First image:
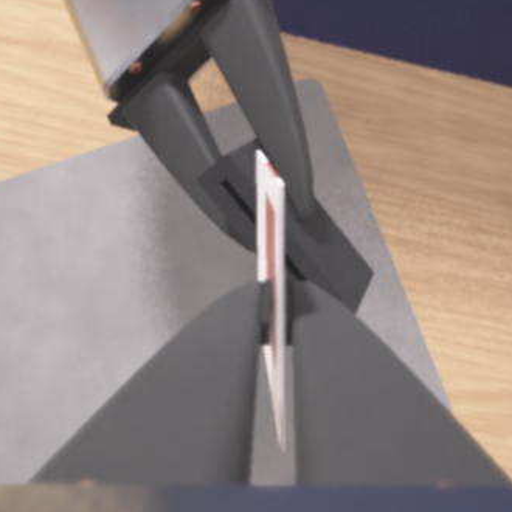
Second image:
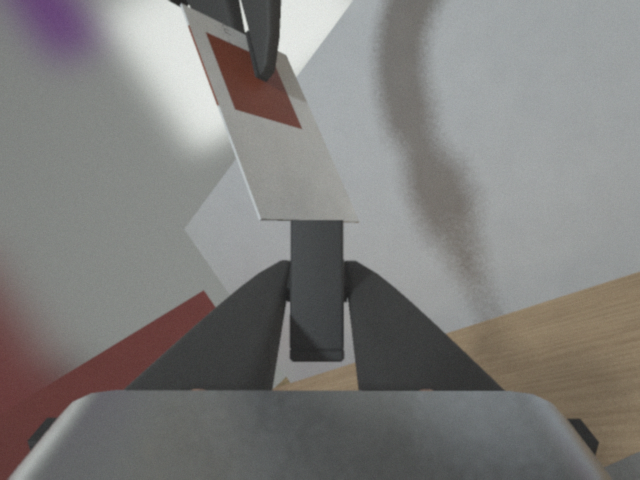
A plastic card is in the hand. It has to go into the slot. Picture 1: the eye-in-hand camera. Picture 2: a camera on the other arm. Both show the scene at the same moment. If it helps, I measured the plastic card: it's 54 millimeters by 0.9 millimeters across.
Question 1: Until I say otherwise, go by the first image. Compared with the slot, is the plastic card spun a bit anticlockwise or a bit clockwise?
clockwise
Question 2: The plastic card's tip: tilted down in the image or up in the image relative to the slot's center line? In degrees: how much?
Down, 7°
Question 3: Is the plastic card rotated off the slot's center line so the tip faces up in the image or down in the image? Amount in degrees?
Down, 7°
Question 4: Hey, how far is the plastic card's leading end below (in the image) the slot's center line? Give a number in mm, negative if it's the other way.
-6
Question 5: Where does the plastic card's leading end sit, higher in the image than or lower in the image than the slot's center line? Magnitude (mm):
Higher, 6 mm
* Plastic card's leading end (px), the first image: [259, 234]
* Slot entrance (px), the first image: [275, 247]
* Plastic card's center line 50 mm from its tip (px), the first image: [269, 274]
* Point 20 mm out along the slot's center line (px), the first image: [255, 269]
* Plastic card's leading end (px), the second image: [316, 221]
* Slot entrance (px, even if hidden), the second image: [318, 236]
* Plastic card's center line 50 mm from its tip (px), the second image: [269, 105]
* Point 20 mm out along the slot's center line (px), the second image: [318, 182]
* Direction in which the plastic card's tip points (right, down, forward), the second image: [0.36, 0.89, -0.26]
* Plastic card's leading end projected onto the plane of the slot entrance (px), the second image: [316, 233]
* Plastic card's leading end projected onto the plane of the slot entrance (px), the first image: [263, 230]
